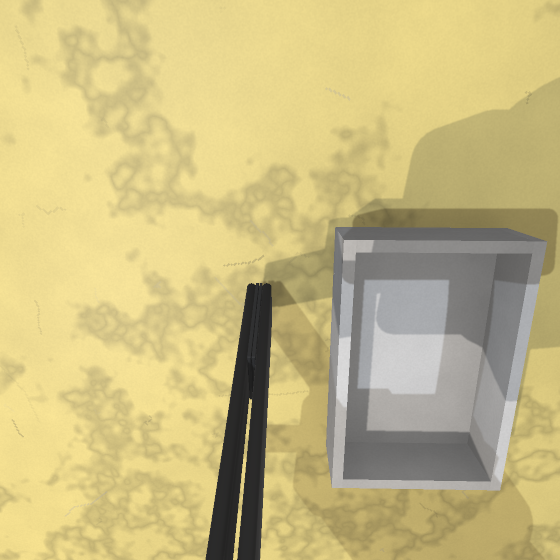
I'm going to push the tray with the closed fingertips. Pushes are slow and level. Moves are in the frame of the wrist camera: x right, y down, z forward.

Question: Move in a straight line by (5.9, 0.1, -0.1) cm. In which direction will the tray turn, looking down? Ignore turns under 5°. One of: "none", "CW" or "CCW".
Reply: CW

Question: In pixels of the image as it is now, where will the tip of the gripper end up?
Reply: (419, 304)

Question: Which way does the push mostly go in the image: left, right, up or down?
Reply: right

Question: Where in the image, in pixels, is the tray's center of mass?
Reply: (415, 355)

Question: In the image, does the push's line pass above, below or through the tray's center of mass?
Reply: Above it
